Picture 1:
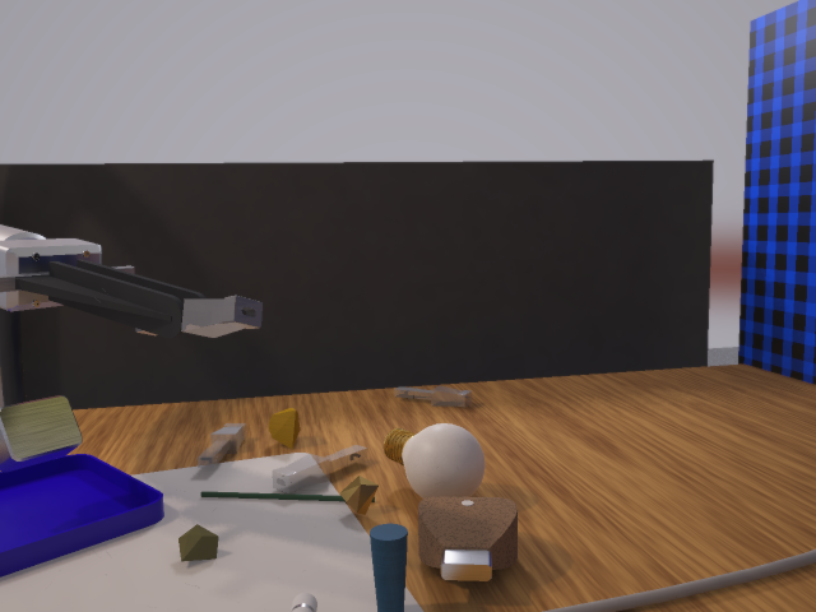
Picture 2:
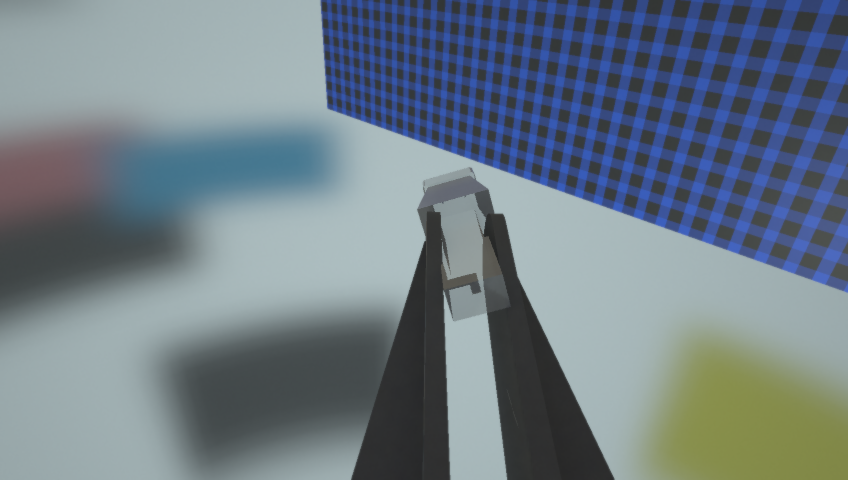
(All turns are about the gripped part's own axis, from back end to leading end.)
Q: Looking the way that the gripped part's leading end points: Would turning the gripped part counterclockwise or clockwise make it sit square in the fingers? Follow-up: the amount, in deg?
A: 18° clockwise
